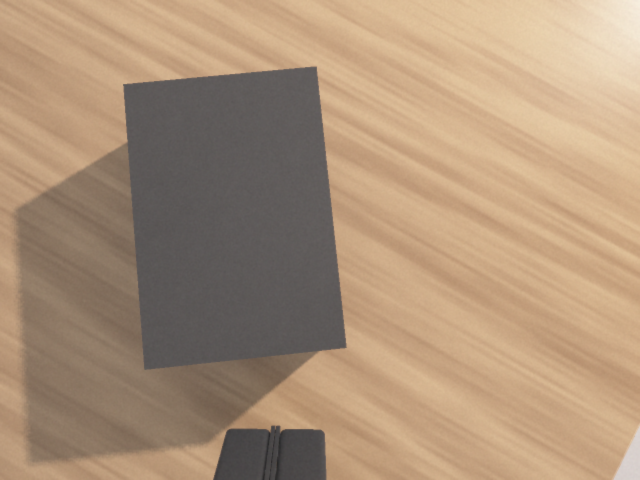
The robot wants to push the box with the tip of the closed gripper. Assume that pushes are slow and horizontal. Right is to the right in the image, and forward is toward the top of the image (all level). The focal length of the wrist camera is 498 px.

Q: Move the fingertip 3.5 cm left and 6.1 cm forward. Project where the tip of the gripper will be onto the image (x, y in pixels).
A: (167, 261)

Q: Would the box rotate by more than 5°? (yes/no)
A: yes

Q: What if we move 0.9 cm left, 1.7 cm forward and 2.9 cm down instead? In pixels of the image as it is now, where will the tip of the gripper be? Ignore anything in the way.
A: (258, 383)

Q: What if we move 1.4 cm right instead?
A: (319, 456)

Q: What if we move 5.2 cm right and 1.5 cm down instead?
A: (430, 441)

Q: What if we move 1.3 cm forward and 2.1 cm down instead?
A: (279, 399)

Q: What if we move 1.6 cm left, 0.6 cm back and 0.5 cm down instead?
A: (228, 471)
